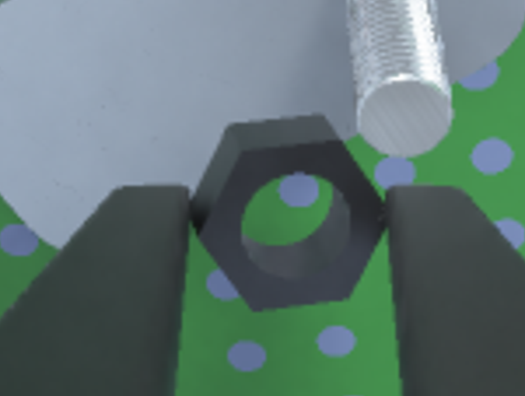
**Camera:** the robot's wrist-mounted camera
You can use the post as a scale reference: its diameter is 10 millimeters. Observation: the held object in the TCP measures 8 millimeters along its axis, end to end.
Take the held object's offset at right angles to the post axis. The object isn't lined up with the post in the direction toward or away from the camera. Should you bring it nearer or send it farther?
Nearer

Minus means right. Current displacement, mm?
13 mm

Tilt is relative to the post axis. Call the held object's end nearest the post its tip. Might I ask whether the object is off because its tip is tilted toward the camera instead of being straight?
No

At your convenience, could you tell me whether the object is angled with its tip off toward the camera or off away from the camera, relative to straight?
Away

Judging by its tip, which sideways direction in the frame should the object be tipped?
Right

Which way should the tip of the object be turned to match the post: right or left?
Right
